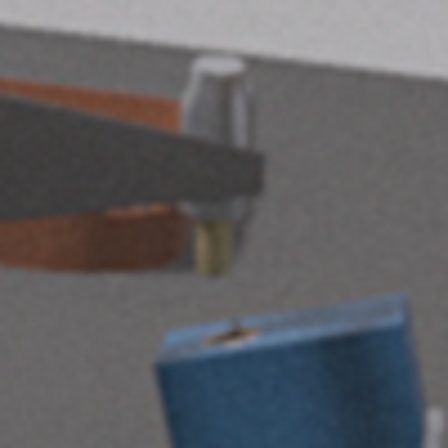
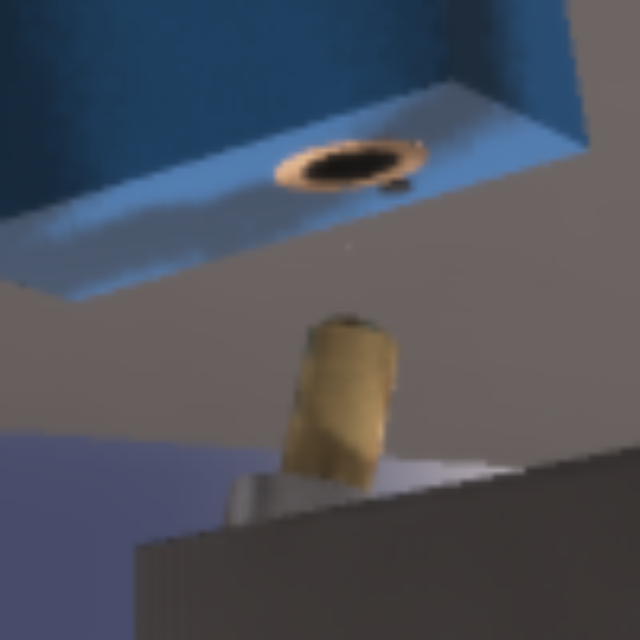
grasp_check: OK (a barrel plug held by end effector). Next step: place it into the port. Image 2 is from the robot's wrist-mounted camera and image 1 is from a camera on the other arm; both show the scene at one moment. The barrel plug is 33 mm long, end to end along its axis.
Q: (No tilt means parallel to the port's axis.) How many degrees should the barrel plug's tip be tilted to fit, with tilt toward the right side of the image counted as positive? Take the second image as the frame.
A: -19°
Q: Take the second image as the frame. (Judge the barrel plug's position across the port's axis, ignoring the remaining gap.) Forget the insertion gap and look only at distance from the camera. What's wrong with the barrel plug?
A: Too close to the camera.
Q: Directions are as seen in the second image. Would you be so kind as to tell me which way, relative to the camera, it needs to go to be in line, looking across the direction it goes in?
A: Away from the camera
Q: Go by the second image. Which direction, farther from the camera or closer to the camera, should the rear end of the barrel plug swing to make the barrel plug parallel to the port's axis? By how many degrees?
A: 6° farther
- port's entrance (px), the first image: (232, 336)
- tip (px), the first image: (214, 272)
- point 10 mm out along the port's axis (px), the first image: (219, 273)
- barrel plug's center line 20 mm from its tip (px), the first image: (217, 148)
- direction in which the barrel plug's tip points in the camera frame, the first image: [-0.07, 0.82, 0.56]
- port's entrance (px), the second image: (350, 165)
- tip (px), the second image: (356, 329)
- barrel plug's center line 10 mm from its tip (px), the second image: (323, 488)
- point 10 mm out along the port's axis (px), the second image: (374, 323)
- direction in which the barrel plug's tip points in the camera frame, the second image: [0.21, -0.92, 0.32]
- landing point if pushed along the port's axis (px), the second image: (331, 154)
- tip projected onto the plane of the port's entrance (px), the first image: (228, 341)
